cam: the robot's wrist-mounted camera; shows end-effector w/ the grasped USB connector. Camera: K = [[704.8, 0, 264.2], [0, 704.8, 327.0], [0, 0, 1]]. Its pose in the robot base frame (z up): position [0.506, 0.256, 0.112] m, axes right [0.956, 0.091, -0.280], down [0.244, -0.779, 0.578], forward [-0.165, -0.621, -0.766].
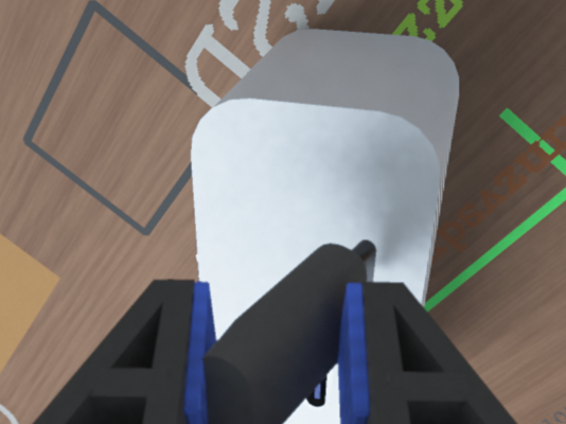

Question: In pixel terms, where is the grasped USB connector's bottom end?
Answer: (366, 267)
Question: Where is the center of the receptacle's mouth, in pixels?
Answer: (316, 385)
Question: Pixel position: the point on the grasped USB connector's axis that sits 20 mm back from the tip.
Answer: (281, 352)
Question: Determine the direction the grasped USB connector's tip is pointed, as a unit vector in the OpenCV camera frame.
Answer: [0.55, -0.51, 0.66]
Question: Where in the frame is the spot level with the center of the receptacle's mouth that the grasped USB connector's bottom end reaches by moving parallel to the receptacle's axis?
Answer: (370, 254)
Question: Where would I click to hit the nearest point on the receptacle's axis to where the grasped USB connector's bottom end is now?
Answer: (311, 400)
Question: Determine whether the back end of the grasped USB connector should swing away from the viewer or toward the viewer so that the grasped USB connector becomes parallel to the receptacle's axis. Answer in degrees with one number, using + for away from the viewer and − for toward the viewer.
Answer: -3.9
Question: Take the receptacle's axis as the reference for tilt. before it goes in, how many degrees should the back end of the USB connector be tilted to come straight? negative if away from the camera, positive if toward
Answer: +3.9°
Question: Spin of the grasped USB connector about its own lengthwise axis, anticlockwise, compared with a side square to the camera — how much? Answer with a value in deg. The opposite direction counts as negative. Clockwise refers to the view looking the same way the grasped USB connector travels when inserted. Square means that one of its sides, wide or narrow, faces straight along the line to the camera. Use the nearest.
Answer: 32.8
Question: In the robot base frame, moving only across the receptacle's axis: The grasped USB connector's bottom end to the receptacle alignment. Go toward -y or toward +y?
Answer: -y
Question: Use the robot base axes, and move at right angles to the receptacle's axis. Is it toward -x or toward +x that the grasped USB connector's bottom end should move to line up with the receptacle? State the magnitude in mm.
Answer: 3.7 mm -x
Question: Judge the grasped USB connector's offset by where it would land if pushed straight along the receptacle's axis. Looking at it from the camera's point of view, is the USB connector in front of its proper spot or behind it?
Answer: front
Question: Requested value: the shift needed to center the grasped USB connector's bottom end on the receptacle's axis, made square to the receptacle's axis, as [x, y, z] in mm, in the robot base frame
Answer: [-3.7, -24.7, 0.0]
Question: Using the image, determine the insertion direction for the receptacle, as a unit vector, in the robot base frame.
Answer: [0.00, 0.00, -1.00]
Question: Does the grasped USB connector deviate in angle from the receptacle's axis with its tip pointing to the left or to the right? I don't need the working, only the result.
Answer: right
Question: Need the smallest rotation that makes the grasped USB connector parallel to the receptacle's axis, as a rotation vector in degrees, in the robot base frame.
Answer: [-2, 17, 0]
